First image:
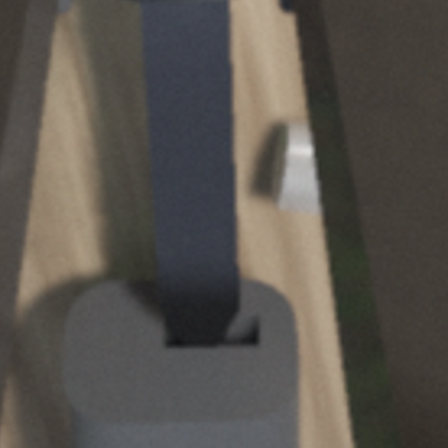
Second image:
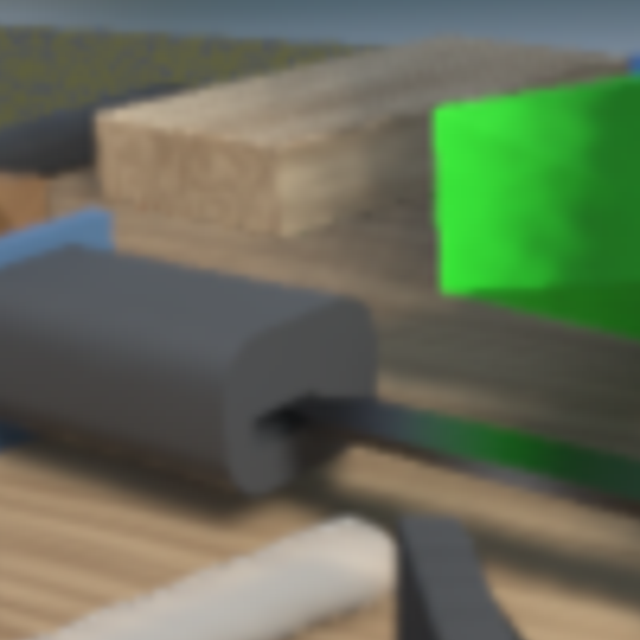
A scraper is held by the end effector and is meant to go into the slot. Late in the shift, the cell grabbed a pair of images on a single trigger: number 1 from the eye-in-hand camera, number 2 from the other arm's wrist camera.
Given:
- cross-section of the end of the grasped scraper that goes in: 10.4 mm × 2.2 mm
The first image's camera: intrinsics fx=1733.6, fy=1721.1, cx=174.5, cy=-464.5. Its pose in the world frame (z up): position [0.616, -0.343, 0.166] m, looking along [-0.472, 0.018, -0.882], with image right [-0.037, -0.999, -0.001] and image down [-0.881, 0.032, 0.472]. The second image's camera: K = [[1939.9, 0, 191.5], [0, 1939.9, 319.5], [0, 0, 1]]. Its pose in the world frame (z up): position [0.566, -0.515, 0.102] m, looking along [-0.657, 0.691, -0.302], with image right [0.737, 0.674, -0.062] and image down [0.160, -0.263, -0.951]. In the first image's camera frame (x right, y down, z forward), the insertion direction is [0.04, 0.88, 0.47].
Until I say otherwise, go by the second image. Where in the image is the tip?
(291, 403)
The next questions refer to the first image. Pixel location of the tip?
(202, 343)
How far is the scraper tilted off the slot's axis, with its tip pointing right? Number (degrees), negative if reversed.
0.1
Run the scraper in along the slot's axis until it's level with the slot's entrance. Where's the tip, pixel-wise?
(202, 344)
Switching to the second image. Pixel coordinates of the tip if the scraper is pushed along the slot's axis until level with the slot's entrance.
(290, 403)
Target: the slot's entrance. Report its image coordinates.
(285, 420)
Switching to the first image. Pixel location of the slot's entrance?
(211, 331)
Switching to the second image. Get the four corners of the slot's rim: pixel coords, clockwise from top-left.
(251, 418), (315, 389), (317, 422), (253, 453)
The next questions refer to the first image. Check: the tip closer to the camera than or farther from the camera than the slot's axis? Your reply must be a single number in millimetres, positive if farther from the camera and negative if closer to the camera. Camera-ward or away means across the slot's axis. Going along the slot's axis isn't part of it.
-2
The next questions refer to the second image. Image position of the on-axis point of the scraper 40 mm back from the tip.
(563, 470)
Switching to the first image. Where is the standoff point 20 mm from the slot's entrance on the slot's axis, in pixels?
(207, 227)
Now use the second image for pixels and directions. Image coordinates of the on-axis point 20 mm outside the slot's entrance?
(413, 453)
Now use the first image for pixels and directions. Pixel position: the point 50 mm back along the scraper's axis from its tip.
(188, 65)
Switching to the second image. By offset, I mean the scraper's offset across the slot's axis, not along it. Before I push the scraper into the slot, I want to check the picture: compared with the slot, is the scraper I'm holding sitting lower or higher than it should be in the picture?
higher
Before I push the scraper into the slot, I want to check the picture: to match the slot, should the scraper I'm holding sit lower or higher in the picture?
lower
